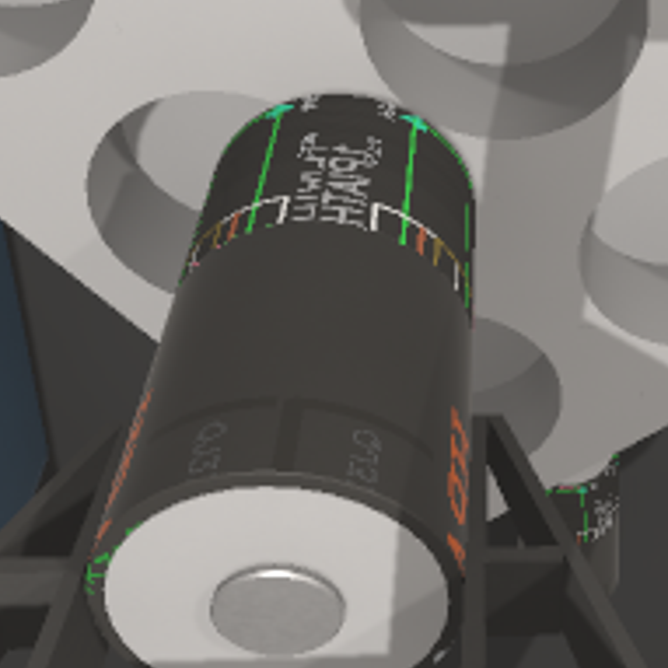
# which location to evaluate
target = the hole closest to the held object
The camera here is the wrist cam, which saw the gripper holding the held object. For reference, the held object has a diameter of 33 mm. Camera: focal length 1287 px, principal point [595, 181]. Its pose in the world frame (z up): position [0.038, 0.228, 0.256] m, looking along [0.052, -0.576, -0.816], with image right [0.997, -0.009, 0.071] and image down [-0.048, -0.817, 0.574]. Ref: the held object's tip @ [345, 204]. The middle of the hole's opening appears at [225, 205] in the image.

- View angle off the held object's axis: 36 deg

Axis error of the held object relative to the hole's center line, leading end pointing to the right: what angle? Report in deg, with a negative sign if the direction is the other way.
1
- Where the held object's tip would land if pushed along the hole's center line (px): [346, 195]
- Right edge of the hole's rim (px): [358, 231]
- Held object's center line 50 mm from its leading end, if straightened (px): [299, 512]

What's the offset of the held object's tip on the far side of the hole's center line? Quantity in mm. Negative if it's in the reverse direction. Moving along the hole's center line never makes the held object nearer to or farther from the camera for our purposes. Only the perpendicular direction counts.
-5

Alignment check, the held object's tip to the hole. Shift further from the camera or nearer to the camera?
Further

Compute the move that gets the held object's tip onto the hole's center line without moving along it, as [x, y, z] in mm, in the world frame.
[-15.5, -0.6, 0.0]

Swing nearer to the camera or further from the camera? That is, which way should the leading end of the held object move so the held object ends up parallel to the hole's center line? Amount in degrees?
Nearer, 1 deg

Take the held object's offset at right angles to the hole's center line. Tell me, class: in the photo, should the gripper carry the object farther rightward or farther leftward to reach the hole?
It should carry it farther leftward.

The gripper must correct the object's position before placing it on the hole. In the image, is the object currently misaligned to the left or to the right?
To the right
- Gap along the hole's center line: 2 mm
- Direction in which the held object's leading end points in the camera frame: [-0.06, -0.56, 0.82]

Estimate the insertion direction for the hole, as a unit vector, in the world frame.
[0.00, 0.00, -1.00]
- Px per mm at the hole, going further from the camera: 6.2
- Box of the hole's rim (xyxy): [86, 91, 360, 307]
